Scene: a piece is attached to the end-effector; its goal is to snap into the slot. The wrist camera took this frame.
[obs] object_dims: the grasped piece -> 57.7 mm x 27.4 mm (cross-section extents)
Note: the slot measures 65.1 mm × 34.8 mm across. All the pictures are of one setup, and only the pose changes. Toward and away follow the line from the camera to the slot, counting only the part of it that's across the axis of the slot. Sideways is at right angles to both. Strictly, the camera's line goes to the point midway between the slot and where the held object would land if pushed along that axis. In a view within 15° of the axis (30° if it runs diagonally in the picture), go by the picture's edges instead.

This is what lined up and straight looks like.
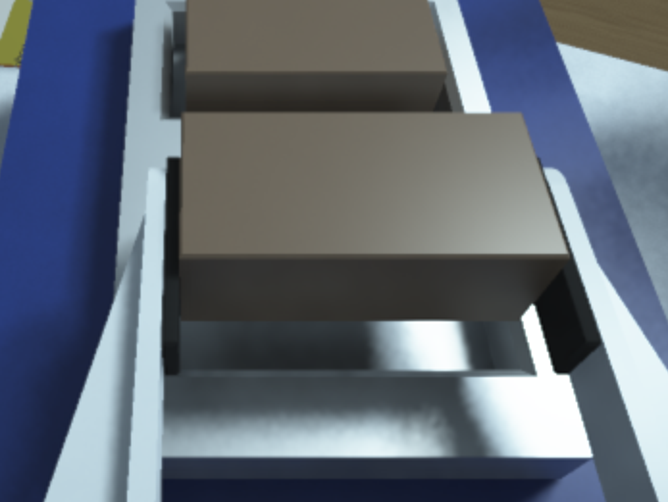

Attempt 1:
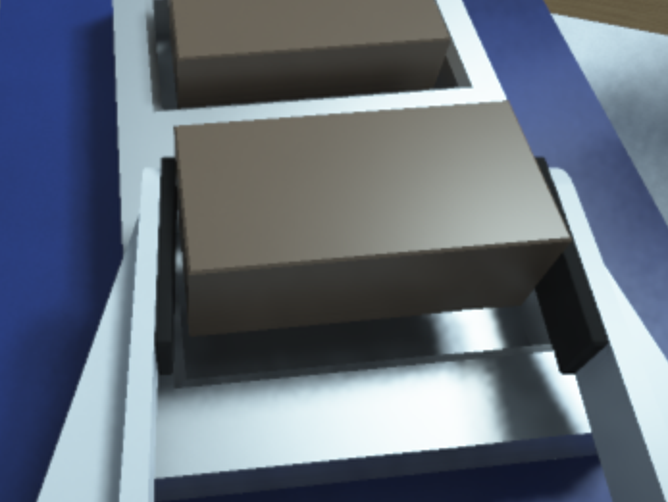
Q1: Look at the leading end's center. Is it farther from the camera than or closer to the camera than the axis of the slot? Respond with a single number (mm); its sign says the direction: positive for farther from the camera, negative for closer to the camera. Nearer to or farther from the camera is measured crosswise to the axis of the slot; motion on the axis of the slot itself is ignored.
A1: 1
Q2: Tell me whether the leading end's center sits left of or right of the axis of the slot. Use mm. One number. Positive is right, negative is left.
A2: -3
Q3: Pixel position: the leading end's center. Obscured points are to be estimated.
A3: [340, 250]
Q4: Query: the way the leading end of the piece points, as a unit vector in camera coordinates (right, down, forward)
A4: [0.00, 0.62, 0.79]

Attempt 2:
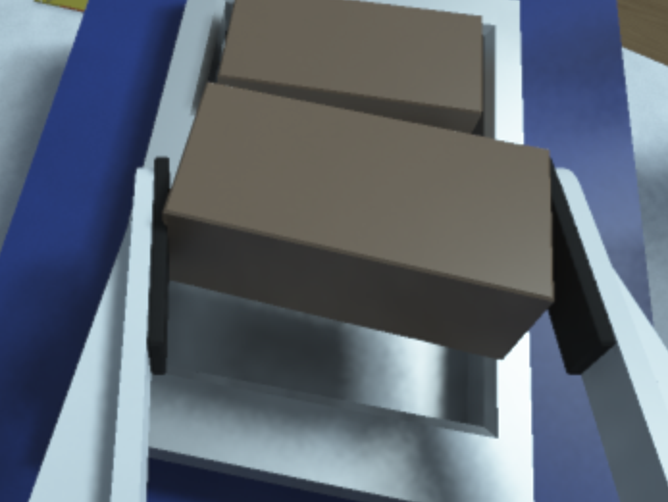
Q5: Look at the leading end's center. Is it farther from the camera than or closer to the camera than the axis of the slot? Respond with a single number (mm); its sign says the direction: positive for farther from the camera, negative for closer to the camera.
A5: 4
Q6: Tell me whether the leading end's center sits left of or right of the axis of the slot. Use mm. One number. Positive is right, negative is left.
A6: 1
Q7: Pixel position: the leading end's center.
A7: [340, 250]
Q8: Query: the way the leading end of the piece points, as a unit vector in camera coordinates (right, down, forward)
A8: [0.00, 0.62, 0.79]

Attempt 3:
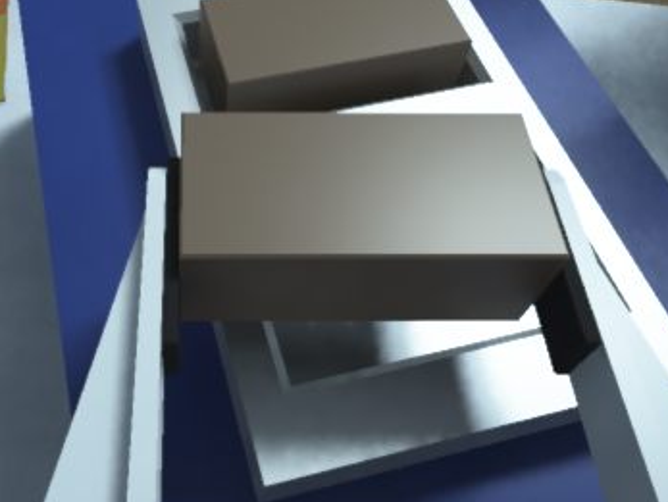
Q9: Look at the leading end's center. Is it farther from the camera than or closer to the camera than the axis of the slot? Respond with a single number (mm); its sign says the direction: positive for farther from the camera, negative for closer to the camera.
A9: -13
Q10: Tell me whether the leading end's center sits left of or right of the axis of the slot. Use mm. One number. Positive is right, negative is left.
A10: -14
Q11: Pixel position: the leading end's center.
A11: [340, 250]
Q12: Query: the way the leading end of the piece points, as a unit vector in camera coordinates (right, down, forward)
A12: [0.00, 0.62, 0.79]

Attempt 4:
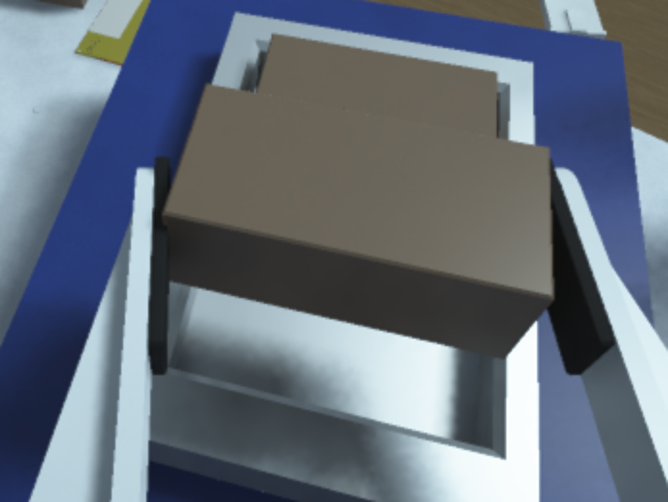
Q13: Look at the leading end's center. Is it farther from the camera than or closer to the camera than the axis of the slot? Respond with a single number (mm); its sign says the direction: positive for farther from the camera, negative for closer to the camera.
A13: 0
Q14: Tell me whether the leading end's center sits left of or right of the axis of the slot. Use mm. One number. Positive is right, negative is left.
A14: -3
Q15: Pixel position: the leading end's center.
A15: [341, 250]
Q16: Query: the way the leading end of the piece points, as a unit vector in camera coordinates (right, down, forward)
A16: [0.02, 0.62, 0.79]

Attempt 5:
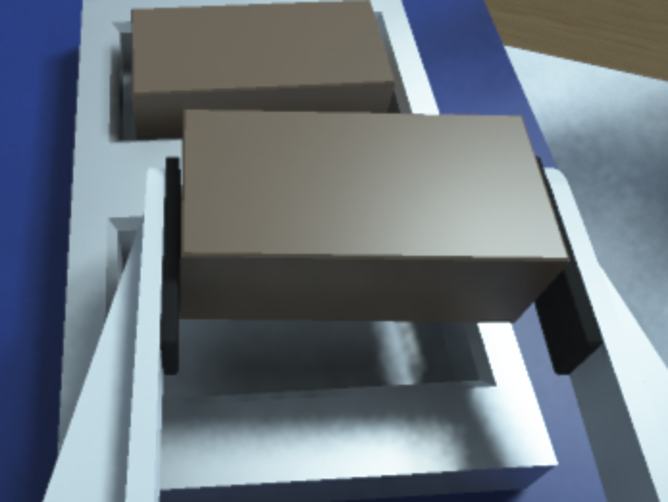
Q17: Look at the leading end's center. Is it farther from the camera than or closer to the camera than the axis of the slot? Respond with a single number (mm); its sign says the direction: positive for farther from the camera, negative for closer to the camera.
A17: 6
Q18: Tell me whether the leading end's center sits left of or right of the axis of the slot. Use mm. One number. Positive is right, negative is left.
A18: 7
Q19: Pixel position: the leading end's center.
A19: [338, 250]
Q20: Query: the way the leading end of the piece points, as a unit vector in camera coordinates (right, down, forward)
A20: [-0.03, 0.61, 0.79]

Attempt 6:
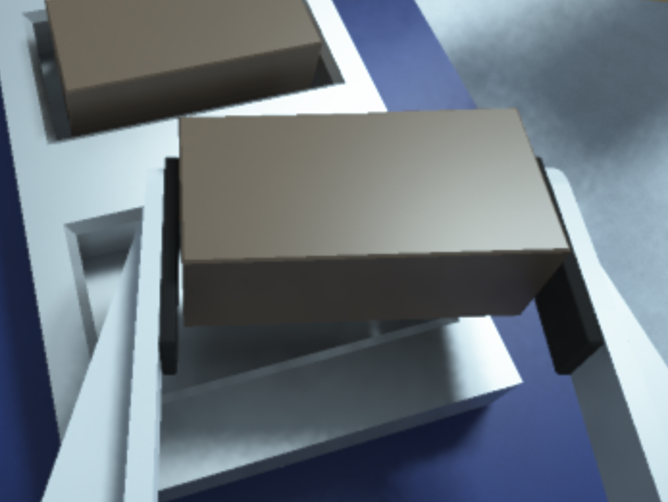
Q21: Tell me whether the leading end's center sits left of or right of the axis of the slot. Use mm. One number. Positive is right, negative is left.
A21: 13
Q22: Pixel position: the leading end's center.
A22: [340, 250]
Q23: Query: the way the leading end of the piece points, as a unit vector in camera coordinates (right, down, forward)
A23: [0.00, 0.62, 0.79]

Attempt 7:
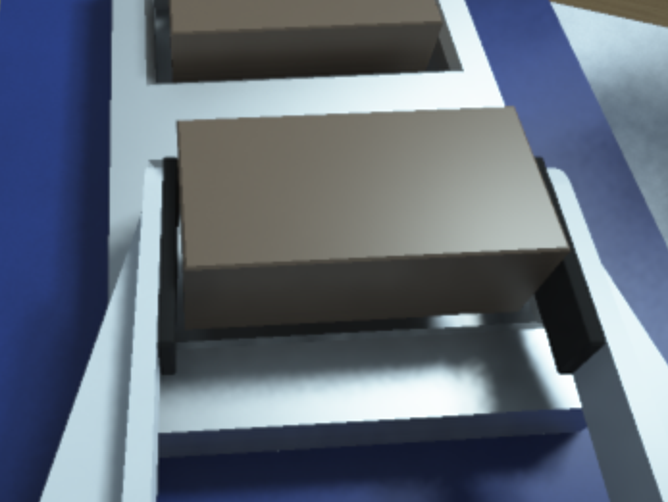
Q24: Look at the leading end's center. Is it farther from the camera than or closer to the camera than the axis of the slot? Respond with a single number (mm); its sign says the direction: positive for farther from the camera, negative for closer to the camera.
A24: -2
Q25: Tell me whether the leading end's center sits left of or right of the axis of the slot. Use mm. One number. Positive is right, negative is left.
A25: 1
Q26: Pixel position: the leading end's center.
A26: [339, 249]
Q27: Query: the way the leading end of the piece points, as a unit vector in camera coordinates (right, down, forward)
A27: [-0.01, 0.60, 0.80]
